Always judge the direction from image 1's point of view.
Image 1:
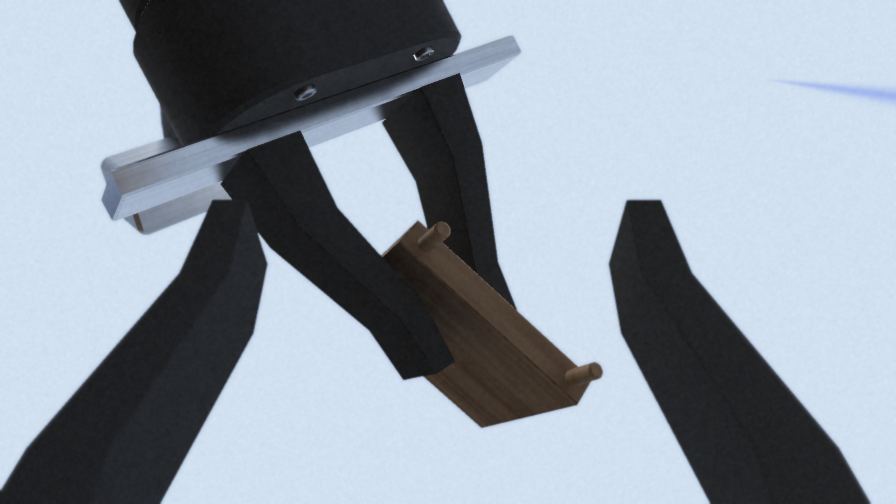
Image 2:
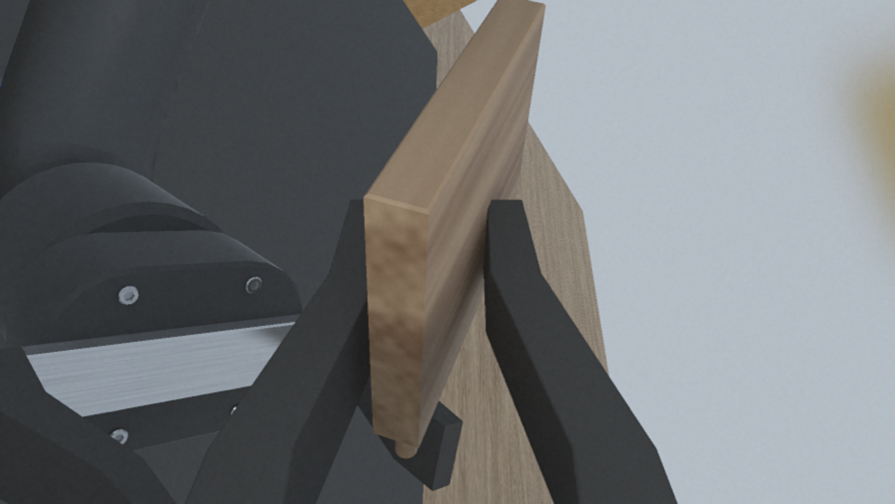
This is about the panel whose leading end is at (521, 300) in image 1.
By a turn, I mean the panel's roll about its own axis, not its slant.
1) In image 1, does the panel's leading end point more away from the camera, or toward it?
toward
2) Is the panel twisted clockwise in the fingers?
no
